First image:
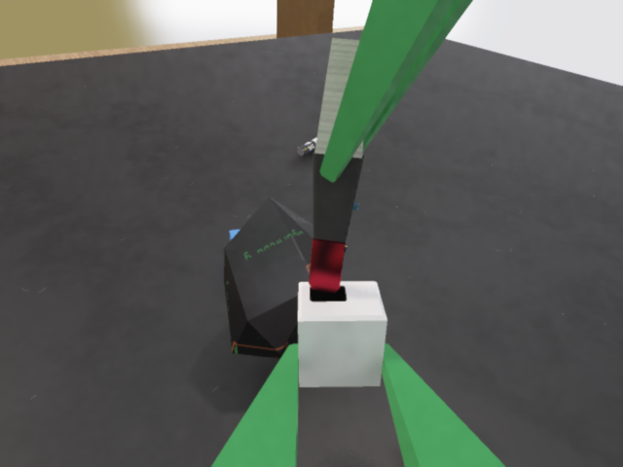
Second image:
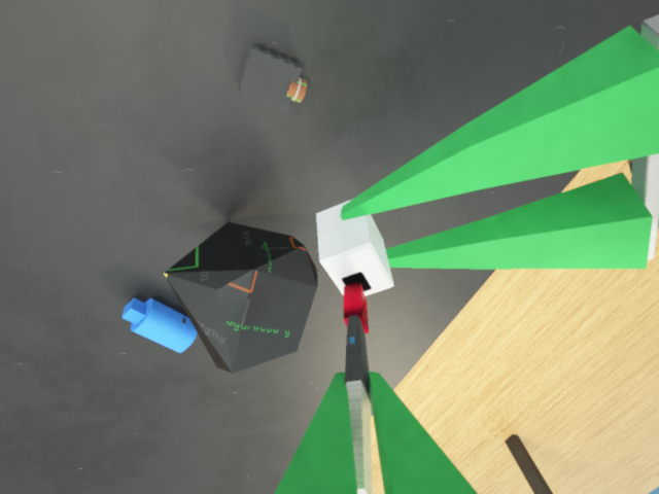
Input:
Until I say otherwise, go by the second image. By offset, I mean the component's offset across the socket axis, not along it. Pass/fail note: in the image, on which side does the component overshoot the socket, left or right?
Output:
Left

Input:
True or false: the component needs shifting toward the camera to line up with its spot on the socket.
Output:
True

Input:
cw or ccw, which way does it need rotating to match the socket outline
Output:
ccw

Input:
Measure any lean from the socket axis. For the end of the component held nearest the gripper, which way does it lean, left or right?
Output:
left

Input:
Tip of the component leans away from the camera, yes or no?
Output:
Yes

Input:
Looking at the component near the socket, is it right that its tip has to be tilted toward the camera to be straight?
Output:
Yes

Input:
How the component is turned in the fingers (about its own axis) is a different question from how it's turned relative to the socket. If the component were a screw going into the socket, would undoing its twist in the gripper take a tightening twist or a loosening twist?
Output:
It would take a tightening twist of 16 degrees.

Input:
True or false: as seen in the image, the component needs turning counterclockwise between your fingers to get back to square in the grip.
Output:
False

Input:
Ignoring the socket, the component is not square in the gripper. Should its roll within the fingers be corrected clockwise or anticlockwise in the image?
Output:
Clockwise
